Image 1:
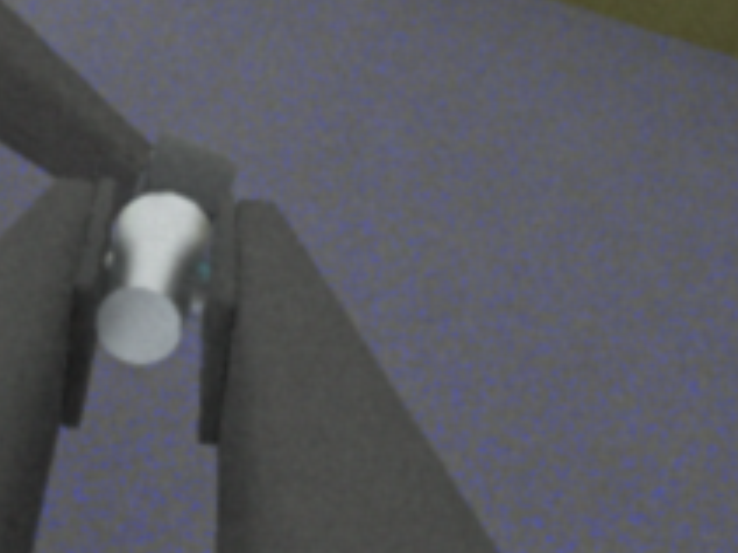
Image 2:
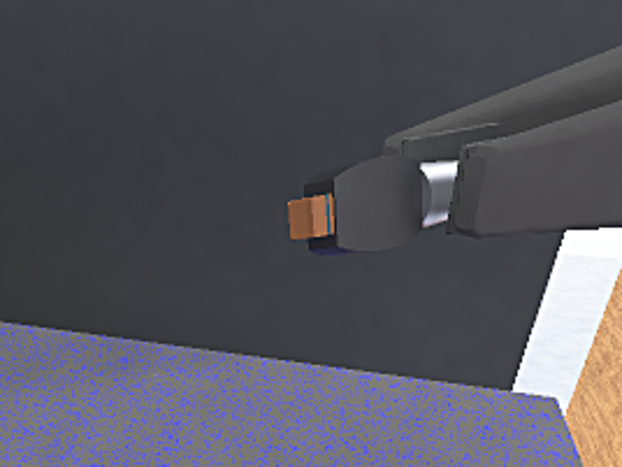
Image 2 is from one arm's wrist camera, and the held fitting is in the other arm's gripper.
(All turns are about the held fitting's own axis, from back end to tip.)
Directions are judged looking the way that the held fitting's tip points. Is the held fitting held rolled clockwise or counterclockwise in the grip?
clockwise
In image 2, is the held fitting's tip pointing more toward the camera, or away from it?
toward
